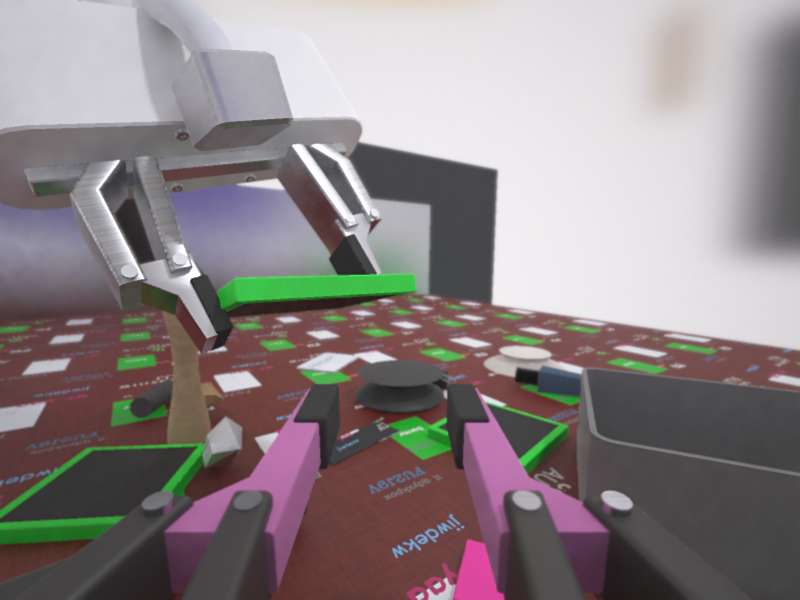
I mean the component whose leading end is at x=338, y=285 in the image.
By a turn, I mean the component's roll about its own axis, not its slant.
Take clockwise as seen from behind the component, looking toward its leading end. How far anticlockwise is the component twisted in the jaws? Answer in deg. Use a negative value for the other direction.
+16
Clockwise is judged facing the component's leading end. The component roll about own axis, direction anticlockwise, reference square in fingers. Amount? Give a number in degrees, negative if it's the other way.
-16
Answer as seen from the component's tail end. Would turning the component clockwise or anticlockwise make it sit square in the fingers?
clockwise
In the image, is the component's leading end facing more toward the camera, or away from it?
toward
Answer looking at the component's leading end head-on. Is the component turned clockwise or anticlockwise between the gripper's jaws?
clockwise
